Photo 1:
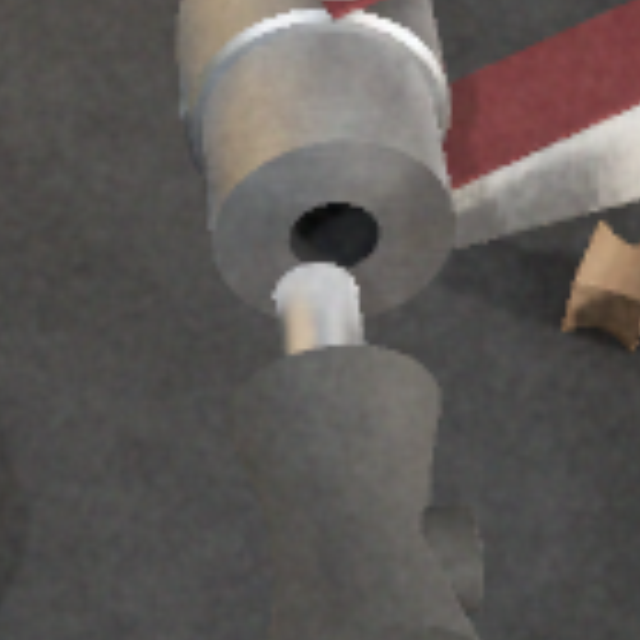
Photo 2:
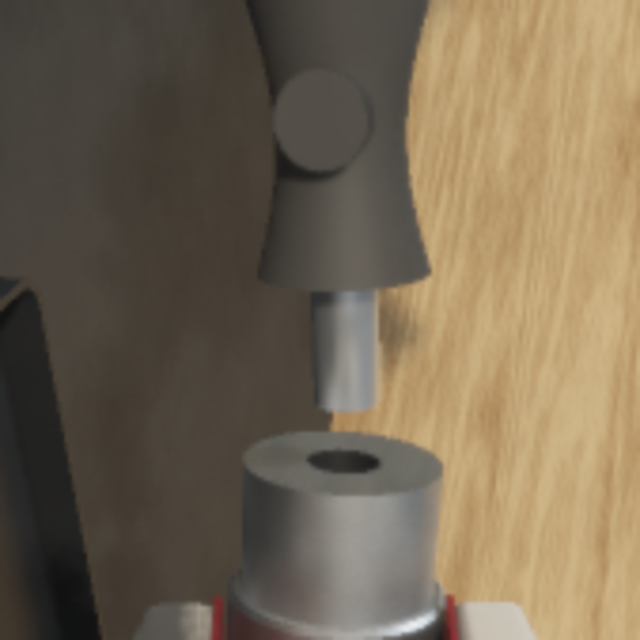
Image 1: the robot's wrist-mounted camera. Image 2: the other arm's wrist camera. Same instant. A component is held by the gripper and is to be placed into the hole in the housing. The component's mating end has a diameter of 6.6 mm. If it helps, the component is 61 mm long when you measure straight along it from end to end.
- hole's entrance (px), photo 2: (344, 461)

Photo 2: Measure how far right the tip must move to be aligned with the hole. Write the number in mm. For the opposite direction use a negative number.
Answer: 0

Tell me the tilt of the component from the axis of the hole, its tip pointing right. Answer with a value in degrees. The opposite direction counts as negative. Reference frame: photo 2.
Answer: 4

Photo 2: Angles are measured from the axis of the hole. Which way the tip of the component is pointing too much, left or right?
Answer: It points too much to the right.
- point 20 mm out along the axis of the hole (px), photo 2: (354, 255)
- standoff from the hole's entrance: 5 mm
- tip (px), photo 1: (314, 289)
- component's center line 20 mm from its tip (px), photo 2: (342, 191)

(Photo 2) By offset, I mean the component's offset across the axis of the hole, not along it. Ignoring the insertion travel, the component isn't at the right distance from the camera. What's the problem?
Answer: It's too far from the camera.
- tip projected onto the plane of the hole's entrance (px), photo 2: (344, 454)
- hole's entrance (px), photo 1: (334, 237)
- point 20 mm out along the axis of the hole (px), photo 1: (360, 421)
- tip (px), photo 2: (347, 402)

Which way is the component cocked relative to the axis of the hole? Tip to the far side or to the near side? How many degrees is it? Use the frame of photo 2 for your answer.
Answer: 0°
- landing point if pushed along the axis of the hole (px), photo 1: (308, 242)
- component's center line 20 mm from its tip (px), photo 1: (345, 492)
